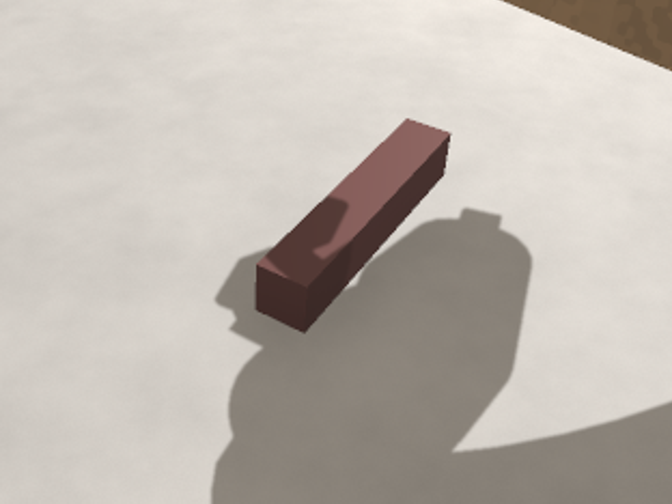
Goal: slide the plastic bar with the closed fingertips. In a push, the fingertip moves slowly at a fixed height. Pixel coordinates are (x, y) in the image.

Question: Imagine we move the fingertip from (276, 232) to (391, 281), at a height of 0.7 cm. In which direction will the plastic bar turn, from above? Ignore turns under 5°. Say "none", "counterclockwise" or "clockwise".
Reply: counterclockwise
